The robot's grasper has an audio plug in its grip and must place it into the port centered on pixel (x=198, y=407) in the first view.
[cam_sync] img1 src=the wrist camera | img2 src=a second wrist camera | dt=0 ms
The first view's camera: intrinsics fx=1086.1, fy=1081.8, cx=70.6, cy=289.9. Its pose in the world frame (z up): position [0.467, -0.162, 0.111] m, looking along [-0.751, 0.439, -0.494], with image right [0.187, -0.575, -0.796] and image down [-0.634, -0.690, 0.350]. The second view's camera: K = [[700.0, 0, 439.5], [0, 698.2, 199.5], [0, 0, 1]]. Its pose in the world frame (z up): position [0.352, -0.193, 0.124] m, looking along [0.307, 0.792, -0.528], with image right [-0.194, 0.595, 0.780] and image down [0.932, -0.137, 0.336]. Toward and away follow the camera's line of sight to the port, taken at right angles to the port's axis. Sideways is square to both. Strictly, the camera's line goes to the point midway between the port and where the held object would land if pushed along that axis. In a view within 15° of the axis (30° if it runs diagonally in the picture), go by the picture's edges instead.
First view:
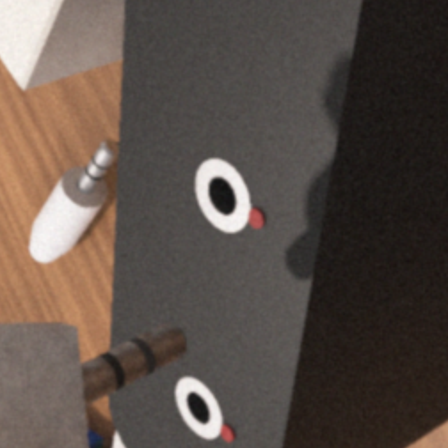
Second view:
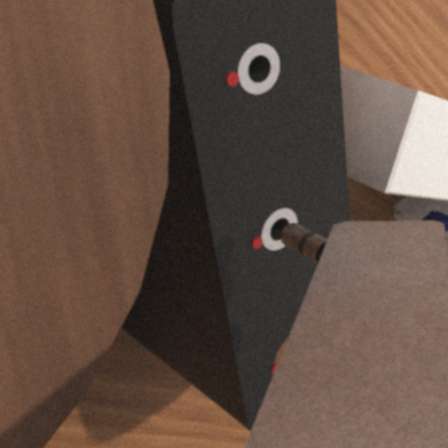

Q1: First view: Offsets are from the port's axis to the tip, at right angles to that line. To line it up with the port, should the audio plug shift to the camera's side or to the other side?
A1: the other side
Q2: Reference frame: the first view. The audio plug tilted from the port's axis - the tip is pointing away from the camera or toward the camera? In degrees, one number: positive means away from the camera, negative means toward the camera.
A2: 0
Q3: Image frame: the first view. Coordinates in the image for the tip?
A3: (178, 338)
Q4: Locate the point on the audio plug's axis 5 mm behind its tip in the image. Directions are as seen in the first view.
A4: (136, 358)
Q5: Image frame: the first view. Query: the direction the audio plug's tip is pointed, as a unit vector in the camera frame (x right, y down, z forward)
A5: [0.80, -0.35, 0.49]
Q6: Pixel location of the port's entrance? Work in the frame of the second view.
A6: (259, 69)
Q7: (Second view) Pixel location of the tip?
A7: (287, 232)
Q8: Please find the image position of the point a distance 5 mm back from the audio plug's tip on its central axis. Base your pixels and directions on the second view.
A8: (311, 245)
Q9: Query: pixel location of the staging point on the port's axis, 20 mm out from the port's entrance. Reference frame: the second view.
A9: (359, 105)
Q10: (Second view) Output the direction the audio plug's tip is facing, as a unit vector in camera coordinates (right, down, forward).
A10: [-0.78, -0.34, 0.53]
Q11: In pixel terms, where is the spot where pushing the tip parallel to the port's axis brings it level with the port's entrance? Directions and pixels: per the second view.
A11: (238, 206)
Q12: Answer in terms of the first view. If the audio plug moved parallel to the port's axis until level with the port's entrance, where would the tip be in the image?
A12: (264, 295)
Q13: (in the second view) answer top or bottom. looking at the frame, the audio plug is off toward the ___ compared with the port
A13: bottom
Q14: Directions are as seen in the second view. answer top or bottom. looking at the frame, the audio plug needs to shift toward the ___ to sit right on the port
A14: top
